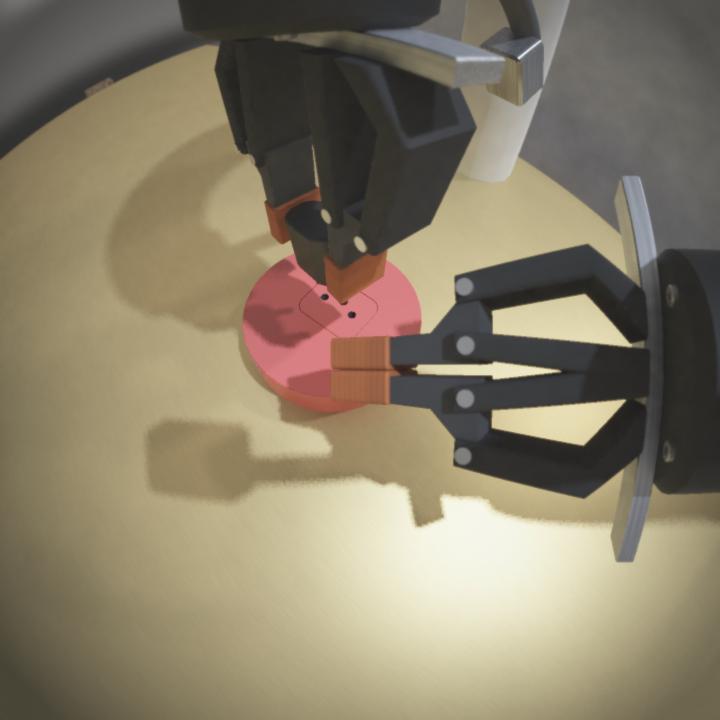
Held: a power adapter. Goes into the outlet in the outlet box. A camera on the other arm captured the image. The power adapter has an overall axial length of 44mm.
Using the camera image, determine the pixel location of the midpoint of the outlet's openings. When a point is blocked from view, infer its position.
[338, 305]
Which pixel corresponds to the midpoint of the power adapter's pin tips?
[331, 291]
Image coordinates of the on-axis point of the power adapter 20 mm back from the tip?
[325, 262]
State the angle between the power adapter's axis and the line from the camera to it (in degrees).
42
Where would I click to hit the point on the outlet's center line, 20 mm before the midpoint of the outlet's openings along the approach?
[337, 283]
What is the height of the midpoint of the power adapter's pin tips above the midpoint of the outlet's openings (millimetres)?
20.7
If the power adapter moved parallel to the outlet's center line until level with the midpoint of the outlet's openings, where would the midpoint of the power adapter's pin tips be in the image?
[333, 314]
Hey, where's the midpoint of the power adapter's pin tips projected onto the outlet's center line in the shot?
[337, 282]
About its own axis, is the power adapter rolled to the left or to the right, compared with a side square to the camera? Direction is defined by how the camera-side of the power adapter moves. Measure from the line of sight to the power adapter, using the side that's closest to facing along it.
right
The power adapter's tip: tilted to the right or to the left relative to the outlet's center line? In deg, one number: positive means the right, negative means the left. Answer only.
5
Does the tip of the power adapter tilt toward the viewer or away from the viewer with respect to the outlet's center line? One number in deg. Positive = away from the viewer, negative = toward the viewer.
-5
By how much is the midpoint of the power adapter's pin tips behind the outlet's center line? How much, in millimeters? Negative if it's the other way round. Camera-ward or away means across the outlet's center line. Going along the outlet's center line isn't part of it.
-5.7
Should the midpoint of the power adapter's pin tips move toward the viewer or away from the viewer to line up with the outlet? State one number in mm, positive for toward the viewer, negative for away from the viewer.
-5.7
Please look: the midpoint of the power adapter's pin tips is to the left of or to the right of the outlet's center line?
left
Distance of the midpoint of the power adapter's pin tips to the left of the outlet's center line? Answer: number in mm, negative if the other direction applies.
2.9
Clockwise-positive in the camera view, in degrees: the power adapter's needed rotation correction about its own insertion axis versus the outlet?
-12°
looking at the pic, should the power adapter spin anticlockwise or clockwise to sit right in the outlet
anticlockwise
